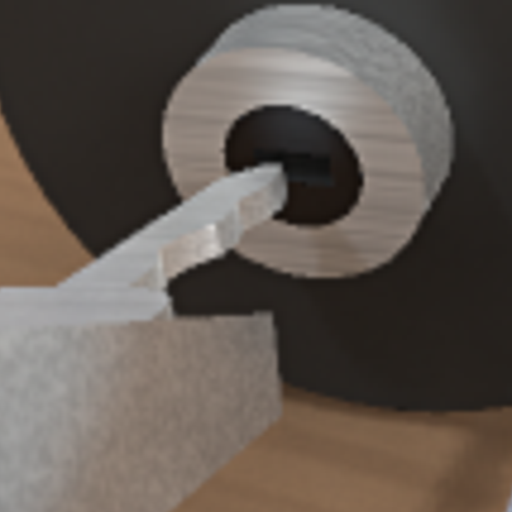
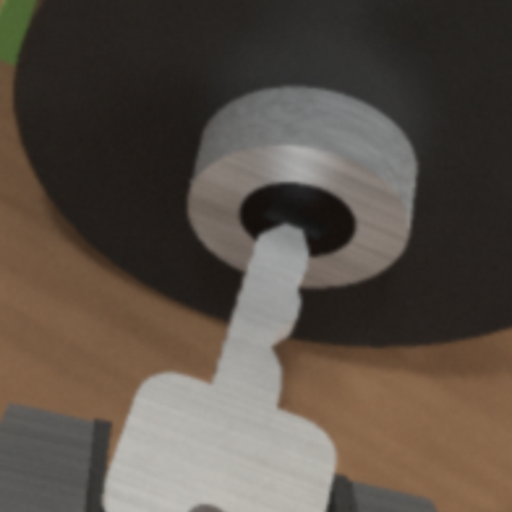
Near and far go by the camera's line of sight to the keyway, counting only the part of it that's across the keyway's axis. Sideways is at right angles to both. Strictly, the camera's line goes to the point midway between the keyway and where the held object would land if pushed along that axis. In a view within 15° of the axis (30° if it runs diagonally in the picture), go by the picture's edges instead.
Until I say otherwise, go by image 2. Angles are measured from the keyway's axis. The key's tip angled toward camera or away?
away
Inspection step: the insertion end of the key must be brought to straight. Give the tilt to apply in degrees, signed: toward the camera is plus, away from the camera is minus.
12°
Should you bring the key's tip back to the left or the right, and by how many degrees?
The left, 4°
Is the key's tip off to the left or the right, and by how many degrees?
The right, 4°
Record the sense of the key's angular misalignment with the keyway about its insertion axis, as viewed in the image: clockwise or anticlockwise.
anticlockwise
